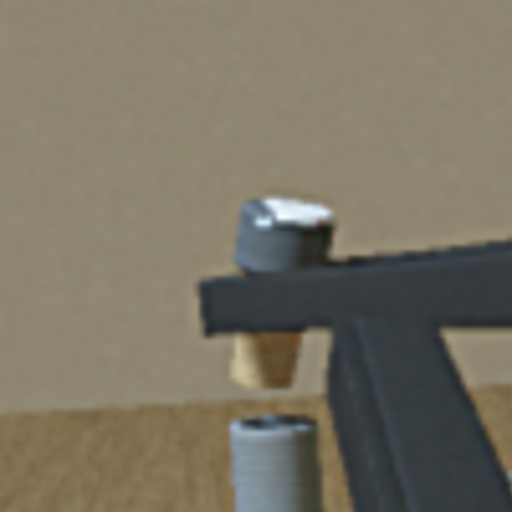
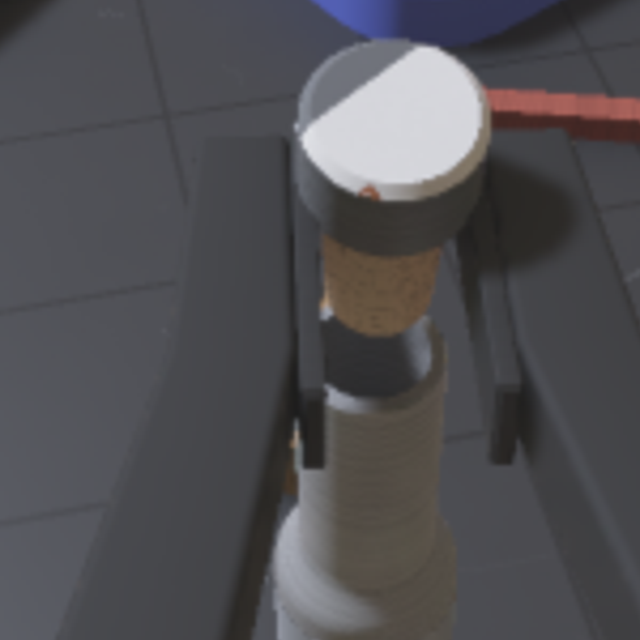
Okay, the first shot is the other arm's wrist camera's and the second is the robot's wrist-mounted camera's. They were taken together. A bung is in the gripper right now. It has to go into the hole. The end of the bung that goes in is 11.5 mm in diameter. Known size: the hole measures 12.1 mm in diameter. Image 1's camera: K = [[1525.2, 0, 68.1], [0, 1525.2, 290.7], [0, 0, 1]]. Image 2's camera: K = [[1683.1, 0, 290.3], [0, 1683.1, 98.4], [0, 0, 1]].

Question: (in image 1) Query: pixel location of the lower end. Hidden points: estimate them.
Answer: [262, 380]
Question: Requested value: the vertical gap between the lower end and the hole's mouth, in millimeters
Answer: 7 mm
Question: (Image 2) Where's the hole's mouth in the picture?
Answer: [370, 350]
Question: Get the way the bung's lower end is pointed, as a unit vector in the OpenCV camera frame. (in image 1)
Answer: [-0.12, 0.97, 0.21]
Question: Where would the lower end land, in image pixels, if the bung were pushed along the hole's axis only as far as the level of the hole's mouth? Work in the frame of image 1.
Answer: [265, 420]
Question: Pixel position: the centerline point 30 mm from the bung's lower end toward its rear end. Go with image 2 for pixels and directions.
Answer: [394, 114]
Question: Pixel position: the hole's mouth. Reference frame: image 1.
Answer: [274, 422]
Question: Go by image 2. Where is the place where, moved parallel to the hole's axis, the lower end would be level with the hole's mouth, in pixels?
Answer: [376, 333]
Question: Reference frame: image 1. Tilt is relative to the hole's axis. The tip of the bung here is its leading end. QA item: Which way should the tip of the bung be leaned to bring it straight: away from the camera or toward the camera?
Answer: The tip should be leaned 6° toward the camera.
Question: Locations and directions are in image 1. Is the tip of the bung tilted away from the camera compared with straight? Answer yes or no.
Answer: yes
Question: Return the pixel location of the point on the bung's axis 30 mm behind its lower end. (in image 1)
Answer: [288, 210]
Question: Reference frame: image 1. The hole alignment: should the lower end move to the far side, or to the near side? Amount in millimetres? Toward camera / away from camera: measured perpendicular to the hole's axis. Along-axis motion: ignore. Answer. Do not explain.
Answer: Near side, 2 mm
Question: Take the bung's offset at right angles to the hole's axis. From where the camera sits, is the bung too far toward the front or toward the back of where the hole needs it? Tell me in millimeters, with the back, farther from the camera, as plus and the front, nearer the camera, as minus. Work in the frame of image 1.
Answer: +2 mm
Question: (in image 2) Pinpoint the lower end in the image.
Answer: [378, 286]
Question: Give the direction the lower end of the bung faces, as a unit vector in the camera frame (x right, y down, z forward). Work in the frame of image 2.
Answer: [0.00, 0.57, 0.82]
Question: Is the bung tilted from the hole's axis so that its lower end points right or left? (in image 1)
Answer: Left
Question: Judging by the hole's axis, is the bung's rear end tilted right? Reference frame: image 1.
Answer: Yes
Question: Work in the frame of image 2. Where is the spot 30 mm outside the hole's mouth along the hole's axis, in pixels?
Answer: [375, 129]
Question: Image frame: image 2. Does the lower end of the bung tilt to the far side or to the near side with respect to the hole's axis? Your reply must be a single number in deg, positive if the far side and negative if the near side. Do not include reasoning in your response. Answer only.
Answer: 13
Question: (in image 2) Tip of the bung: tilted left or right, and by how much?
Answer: Left by 2°
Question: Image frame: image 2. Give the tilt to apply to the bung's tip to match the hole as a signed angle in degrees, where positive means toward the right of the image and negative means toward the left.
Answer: +2°
